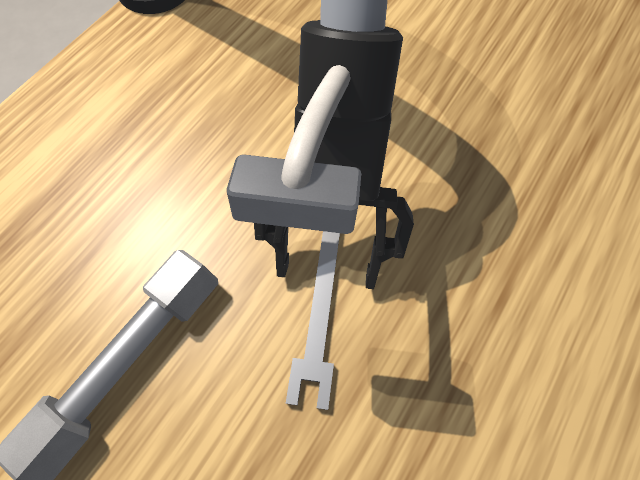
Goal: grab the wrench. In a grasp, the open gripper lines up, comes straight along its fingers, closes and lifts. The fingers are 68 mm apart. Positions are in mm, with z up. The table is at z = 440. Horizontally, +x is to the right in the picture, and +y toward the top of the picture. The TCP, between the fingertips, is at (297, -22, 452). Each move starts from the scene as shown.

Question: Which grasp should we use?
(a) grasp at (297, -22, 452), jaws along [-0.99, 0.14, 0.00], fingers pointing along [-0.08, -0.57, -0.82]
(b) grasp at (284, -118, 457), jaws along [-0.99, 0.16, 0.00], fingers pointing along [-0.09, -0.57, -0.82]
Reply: (a)

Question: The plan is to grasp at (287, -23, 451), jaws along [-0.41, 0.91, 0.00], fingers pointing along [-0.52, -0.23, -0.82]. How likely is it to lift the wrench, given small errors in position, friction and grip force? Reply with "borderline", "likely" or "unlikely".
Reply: unlikely

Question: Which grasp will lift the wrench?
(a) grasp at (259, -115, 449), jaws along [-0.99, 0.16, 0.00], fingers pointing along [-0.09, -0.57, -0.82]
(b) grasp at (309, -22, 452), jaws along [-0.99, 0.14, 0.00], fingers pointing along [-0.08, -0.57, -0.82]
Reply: (b)
